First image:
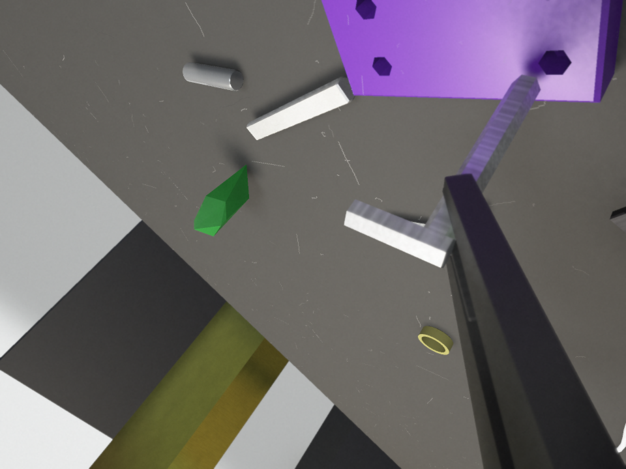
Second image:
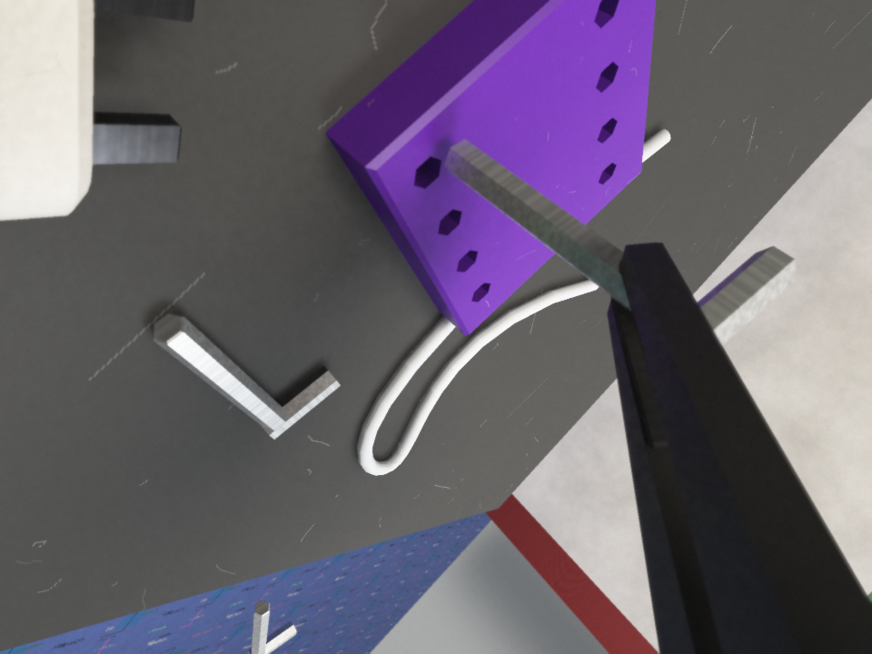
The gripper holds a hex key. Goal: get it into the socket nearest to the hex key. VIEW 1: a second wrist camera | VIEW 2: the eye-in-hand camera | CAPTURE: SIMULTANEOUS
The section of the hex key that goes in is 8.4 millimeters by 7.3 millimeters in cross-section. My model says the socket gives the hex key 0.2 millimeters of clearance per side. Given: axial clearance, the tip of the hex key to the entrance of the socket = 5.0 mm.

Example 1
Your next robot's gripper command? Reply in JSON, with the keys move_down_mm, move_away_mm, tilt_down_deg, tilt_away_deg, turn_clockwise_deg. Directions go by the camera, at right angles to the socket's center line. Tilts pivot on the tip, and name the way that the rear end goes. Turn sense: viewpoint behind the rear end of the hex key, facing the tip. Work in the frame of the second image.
{"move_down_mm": 7.0, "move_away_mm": 2.0, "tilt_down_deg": 1, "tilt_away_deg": 2, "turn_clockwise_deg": -15}
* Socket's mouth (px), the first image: (554, 62)
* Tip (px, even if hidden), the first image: (526, 85)
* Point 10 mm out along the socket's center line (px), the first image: (542, 82)
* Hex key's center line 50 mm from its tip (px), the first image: (456, 205)
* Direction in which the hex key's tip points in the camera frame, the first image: [0.55, -0.74, 0.38]
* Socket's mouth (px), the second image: (427, 172)
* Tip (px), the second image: (456, 155)
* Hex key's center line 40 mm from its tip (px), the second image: (592, 256)
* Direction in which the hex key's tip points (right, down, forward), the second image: [-0.63, -0.62, 0.48]
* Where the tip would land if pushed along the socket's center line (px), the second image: (442, 144)
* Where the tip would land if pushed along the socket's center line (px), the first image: (532, 75)

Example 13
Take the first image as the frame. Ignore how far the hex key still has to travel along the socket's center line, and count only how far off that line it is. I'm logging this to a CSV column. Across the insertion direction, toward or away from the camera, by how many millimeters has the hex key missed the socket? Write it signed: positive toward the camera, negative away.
-6.4
